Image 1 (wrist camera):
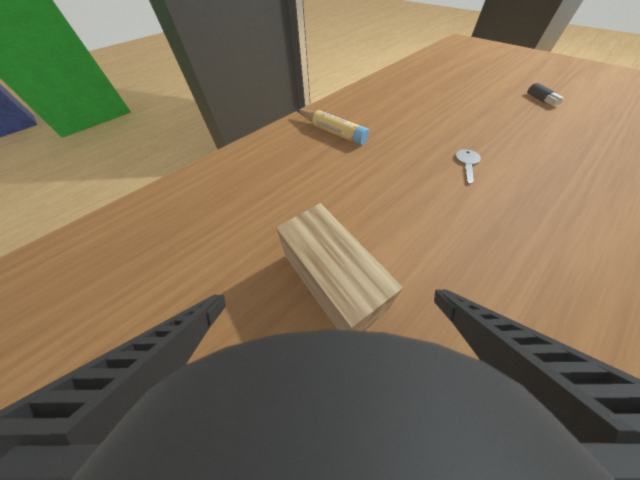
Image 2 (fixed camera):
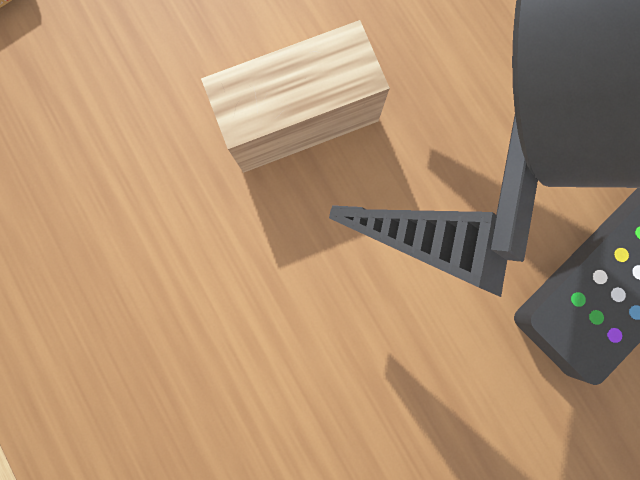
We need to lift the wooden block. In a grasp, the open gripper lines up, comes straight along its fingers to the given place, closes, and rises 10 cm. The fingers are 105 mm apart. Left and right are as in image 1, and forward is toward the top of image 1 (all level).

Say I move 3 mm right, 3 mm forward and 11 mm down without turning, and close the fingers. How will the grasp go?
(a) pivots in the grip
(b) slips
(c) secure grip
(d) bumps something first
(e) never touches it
b
